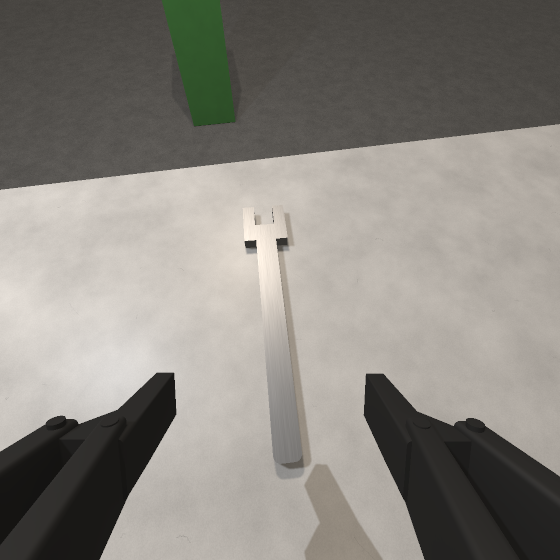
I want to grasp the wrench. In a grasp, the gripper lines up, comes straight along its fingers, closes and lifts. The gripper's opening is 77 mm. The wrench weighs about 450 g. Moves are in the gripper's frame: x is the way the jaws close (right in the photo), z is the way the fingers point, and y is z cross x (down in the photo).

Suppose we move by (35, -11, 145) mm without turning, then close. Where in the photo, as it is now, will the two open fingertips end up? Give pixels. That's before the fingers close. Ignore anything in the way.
(272, 295) and (359, 296)

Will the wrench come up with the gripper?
No

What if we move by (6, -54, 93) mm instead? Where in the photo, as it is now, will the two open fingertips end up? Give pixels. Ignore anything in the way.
(227, 249) and (339, 250)

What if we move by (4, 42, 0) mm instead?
(190, 486) and (370, 487)

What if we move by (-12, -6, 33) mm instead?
(174, 348) and (324, 349)
